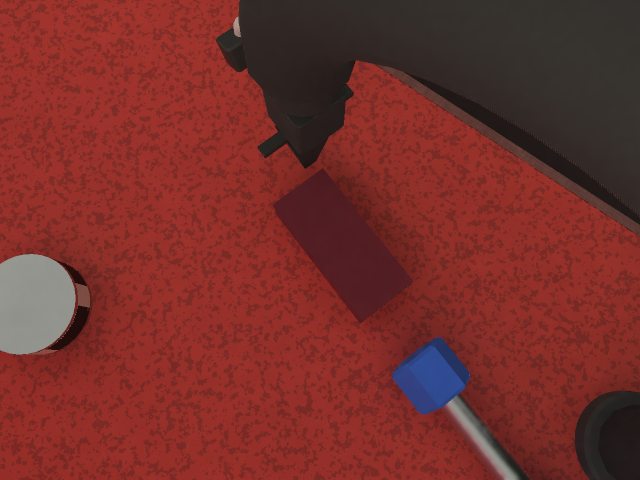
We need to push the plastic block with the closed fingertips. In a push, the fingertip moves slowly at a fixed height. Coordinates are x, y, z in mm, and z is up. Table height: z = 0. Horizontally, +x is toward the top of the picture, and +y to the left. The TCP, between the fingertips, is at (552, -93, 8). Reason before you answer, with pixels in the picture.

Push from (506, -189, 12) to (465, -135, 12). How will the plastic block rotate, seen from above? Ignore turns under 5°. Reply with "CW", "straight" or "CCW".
Center of mass: (341, 246)
Path: (414, 208) to (356, 252)
Looking along the push, its line passes 12 mm left of the center of mass.
Pushing on the left turns it clockwise.
Answer: CW
